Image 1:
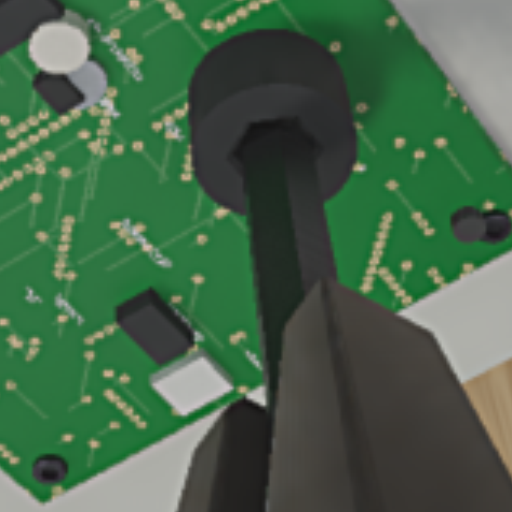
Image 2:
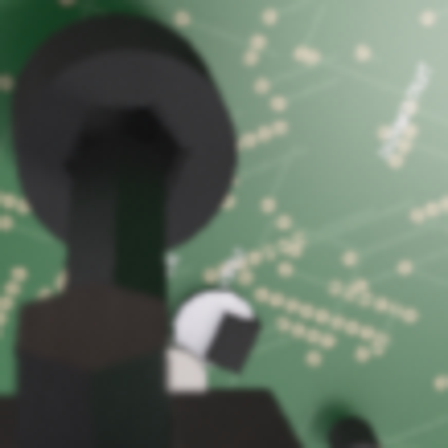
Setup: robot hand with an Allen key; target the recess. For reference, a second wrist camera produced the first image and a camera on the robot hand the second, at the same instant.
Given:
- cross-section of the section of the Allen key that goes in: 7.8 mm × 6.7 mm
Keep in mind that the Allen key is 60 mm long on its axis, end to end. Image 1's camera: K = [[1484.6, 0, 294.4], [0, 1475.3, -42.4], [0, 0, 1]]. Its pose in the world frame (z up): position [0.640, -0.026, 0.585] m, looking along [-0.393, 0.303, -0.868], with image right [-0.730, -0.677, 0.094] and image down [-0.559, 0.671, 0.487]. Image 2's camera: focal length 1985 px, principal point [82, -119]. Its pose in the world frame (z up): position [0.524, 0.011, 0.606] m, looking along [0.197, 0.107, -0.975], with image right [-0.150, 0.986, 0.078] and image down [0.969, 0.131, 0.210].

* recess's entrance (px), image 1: [274, 153]
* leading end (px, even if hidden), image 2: [120, 177]
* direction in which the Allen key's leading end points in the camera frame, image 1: [-0.08, -0.36, 0.93]
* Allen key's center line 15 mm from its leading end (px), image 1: [289, 244]
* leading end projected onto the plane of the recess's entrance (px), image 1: [274, 145]
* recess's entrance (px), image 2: [127, 157]
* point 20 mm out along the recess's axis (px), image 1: [293, 289]
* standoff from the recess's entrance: 2.6 mm
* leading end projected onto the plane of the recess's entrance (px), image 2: [116, 164]
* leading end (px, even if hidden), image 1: [276, 161]
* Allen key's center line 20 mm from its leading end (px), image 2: [115, 312]

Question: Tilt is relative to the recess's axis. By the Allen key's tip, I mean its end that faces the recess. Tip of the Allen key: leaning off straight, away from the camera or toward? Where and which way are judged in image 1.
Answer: Away
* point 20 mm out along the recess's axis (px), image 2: [158, 262]
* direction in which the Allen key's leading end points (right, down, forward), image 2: [0.03, -0.29, 0.96]

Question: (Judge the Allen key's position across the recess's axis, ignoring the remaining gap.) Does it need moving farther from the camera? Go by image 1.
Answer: Yes.

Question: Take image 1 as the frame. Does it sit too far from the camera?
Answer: No.
